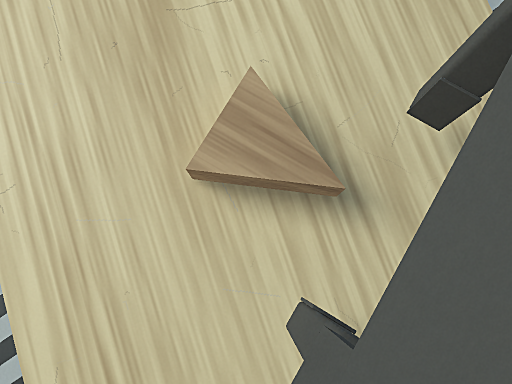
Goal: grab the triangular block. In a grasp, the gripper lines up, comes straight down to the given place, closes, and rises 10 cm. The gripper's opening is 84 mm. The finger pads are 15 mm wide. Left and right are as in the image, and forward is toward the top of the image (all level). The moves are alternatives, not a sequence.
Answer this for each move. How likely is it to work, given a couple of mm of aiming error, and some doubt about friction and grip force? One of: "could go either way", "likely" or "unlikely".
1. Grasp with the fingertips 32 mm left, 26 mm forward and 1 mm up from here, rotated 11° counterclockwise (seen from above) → unlikely
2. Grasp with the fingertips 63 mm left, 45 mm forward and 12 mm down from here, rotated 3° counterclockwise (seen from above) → could go either way
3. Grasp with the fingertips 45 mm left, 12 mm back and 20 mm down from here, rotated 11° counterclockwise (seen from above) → unlikely
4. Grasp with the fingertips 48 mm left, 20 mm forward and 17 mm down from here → likely
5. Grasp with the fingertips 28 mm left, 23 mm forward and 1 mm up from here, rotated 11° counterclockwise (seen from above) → unlikely
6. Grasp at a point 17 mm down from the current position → unlikely
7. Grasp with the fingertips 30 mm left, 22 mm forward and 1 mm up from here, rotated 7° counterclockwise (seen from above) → unlikely
